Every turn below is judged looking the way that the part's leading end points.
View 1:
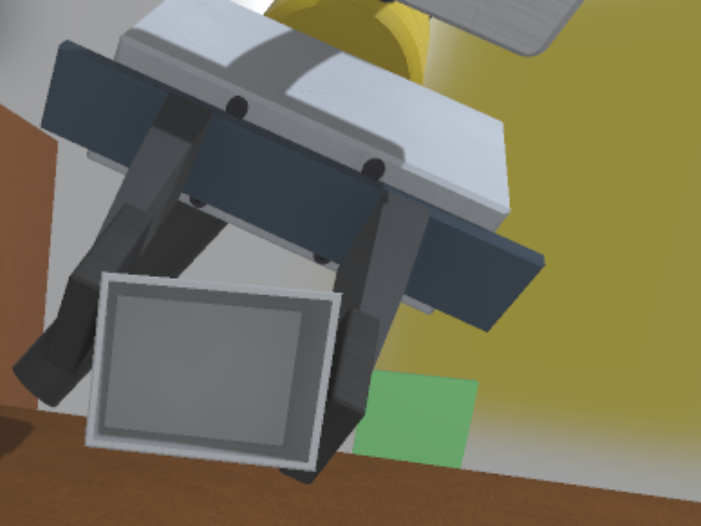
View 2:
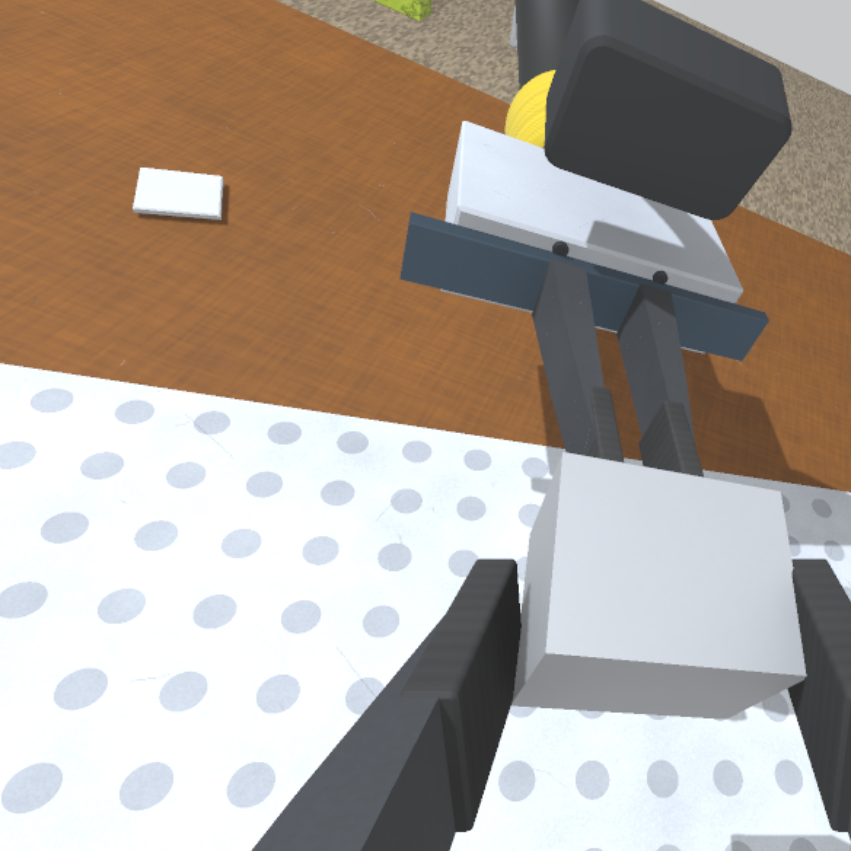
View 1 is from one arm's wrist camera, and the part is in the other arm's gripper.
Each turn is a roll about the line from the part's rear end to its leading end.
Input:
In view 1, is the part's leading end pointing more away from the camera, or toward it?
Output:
toward
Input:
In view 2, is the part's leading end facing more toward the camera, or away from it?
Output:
away
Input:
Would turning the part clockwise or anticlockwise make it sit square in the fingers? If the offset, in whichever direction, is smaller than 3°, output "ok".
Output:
anticlockwise
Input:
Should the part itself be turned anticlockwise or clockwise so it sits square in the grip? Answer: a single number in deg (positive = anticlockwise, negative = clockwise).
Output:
19
